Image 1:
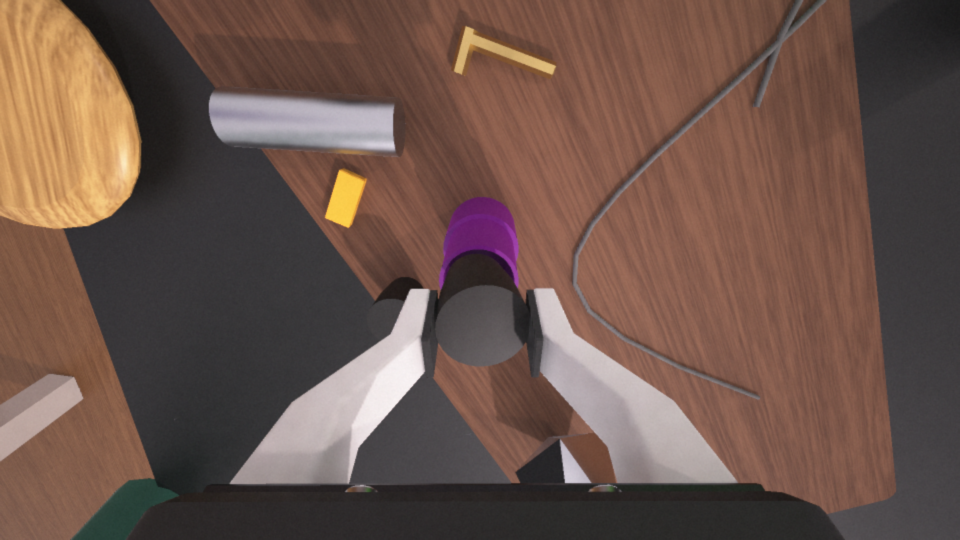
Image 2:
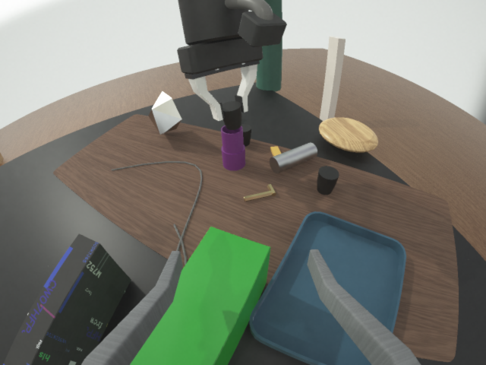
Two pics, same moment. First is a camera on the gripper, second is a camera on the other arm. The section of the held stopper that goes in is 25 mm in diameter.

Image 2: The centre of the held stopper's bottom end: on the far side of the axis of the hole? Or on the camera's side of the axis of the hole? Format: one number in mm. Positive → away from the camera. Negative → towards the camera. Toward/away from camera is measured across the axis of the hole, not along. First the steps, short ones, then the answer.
Image 2: leading end at (233,125), hole at (231,128)
Image 1: leading end at (475,280), hole at (478,282)
Let g be the gap along the axis, d the offset away from image 2's camera, and s the offset to the right in image 2
s ≈ 2.7 mm
In image 2 it looks 3.7 mm out along the axis: 0.88 g + 0.48 d = 3.7
In image 1 it looks -0.5 mm out along the axis: 0.46 g + 0.79 d - 0.4 s = -0.5
Solving: g = 5.6 mm, d = -2.5 mm
=> -2.5

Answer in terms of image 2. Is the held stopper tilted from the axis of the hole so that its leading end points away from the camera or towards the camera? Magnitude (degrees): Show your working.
If it were straight, the held stopper would be seen about 62° from end-on
It's seen about 58° from end-on
Its tail end leans 62 - 58 = 4° towards the camera, so its leading end points away from the camera
=> away, 4°

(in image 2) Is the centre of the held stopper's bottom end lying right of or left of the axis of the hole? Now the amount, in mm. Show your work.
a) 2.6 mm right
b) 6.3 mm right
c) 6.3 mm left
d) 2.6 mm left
Leading end at (233,125), hole at (231,128)
Gap along the axis ≈ 5.7 mm
Pushed straight in, it lands at (233,129)
Its miss has a component of 2.0 px right
Scale that way ≈ 0.76 px/mm
Offset = 2.0 / 0.76 = 2.6 mm
=> a
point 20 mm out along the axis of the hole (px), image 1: (476,311)
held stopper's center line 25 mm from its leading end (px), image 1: (482,319)
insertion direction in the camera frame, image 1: [0.03, -0.43, 0.90]
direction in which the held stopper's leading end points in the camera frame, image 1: [-0.09, -0.42, 0.90]
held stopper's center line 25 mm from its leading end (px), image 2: (230,108)
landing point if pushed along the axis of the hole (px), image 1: (475,273)
